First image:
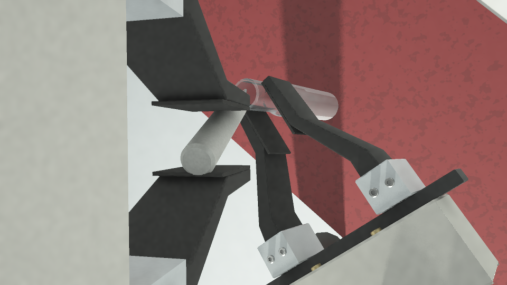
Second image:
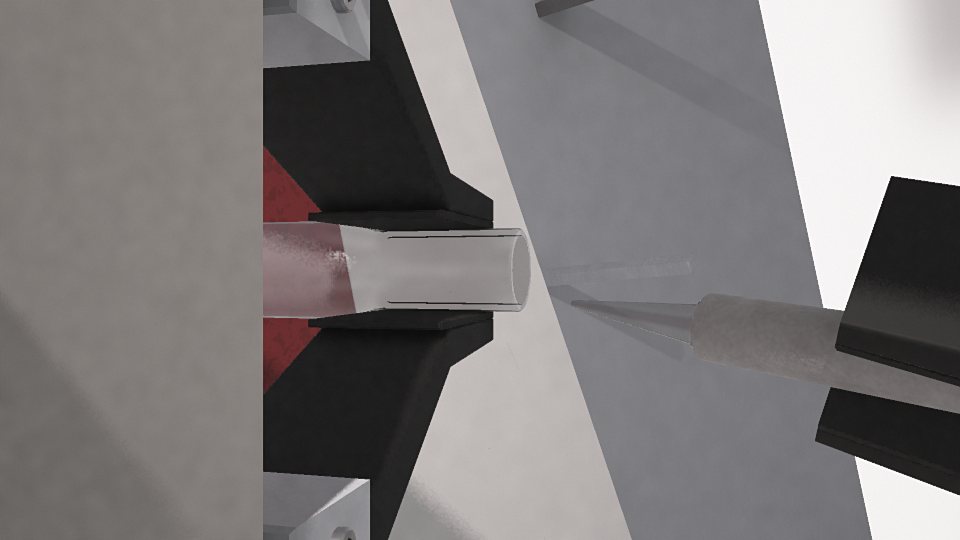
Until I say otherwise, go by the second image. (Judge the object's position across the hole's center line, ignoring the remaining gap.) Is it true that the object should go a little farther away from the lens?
Yes
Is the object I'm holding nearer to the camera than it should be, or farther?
It's nearer than it should be.
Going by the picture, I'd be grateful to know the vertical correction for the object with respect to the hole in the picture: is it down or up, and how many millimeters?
Up, 6.1 mm
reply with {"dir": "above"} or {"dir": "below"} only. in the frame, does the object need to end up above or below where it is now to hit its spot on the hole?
{"dir": "above"}
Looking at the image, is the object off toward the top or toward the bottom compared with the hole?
It's off toward the bottom of the image.
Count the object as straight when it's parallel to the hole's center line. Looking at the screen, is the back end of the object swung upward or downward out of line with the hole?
downward
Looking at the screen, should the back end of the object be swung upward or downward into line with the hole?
upward
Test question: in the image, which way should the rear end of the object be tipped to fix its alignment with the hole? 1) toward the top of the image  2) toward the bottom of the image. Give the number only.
1
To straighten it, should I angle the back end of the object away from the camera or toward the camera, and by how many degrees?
Away from the camera, 30 degrees
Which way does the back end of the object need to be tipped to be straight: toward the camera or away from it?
The back end needs to be tipped away from the camera.
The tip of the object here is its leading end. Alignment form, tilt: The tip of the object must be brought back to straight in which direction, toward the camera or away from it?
The tip must be brought back 30° toward the camera.
